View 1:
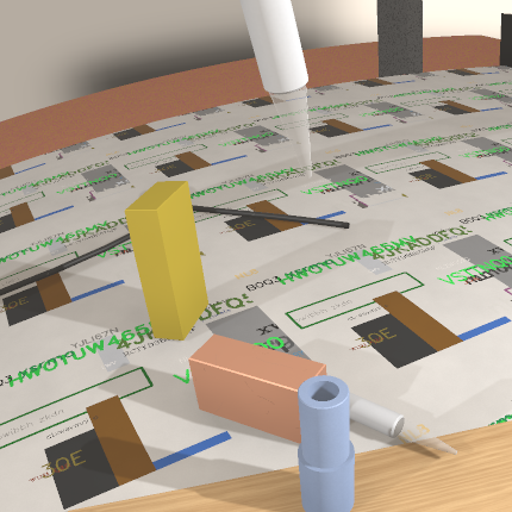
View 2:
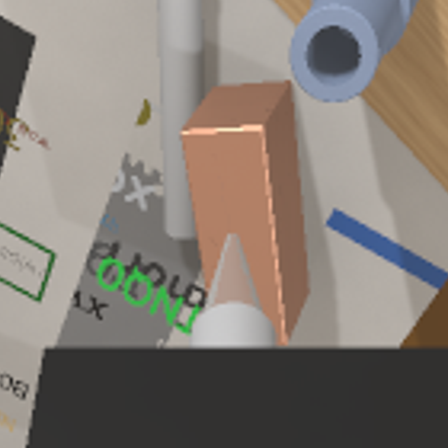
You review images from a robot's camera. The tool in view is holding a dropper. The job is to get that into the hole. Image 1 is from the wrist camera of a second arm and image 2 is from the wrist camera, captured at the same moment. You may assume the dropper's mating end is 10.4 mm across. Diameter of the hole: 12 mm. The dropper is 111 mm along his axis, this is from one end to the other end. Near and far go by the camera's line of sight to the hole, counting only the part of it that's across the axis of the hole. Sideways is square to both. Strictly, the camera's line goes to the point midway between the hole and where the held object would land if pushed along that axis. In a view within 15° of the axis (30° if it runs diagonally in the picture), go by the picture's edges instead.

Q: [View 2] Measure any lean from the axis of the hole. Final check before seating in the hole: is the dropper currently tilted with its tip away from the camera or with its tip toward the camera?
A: It is tilted with its tip 8.5° away from the camera.

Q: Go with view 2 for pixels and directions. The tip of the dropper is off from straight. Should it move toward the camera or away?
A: toward

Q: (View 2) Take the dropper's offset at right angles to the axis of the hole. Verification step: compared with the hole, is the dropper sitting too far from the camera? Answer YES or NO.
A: YES

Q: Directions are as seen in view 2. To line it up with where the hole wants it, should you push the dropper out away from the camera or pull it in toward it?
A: Pull in

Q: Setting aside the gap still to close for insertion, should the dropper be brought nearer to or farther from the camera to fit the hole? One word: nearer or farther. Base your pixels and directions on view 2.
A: nearer

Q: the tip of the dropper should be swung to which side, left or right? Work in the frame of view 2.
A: right

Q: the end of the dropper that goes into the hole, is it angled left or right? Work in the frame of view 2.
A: left

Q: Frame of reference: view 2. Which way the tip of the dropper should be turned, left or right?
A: It should be turned to the right.
